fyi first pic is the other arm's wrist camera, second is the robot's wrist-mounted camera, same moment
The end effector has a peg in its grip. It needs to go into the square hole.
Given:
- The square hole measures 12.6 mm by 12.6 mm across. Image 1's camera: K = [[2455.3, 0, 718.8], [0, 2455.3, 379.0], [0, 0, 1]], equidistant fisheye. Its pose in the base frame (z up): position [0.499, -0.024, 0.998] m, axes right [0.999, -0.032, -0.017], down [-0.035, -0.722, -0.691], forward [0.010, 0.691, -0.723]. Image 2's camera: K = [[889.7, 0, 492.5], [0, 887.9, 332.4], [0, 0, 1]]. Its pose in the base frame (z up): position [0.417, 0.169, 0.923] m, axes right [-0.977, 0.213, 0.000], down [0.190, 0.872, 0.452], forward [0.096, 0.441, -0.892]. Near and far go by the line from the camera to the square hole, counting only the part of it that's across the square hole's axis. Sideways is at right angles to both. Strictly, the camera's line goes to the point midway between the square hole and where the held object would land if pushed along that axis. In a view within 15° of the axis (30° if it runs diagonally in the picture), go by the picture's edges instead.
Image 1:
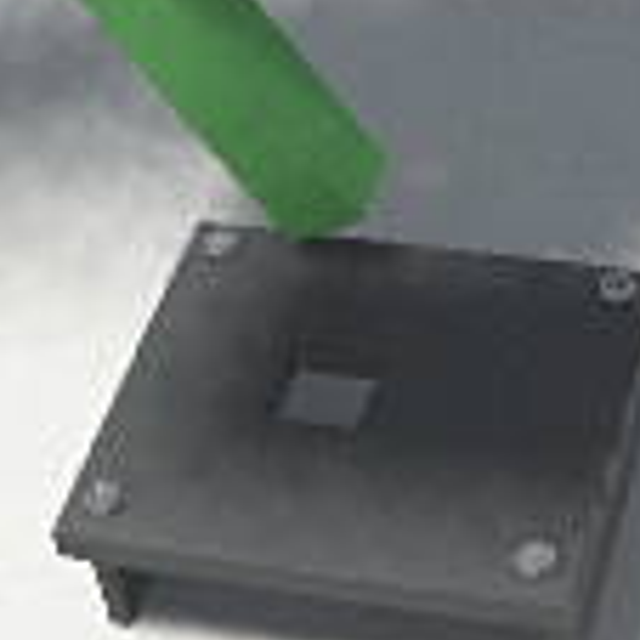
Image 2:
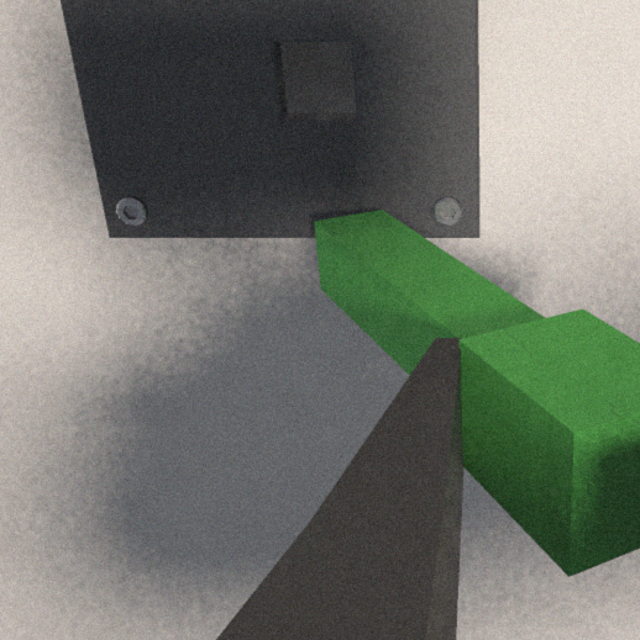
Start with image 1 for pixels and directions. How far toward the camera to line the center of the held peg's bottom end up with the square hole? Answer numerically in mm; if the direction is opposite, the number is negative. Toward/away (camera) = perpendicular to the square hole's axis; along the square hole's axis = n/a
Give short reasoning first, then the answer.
Image 1: tip at [341, 203], square hole at [322, 384]
Image 2: tip at [349, 248], square hole at [315, 81]
Let g be the gap along the axis, d the offset away from image 1's camera, and s the offset to the right in image 1
s ≈ 6.6 mm
In image 1 it looks 23.2 mm out along the axis: 0.7 g + 0.71 d - 0.01 s = 23.2
In image 2 it looks 22.1 mm across the axis (right is positive): 0.93 d - 0.36 s = 22.1
Solving: g = 6.5 mm, d = 26.3 mm
=> 26.3

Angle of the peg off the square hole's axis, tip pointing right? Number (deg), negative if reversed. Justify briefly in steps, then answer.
Tip at [341, 203]
30 mm back along its center line: [206, 45]
If it were straight, that would be at [313, 27]
The difference has a component of 108.8 px left
At about 7.86 px/mm, that's 108.8 / 7.86 = 13.8 mm
Its tail end leans asin(13.8 / 30) = 27° that way, so its tip points right
=> 27

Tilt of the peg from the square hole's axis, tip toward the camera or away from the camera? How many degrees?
Toward, 12°
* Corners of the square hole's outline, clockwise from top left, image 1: [291, 343], [383, 355], [355, 425], [262, 413]
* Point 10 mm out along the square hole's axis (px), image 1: [312, 328]
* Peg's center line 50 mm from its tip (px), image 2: [494, 364]
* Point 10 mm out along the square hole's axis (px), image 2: [303, 94]
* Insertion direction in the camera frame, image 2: [0.00, -0.45, 0.89]
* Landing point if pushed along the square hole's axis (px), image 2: [354, 234]
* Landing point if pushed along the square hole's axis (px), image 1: [347, 239]

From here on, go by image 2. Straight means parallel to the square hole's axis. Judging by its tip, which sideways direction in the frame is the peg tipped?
Left

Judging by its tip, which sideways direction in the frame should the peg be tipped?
Right
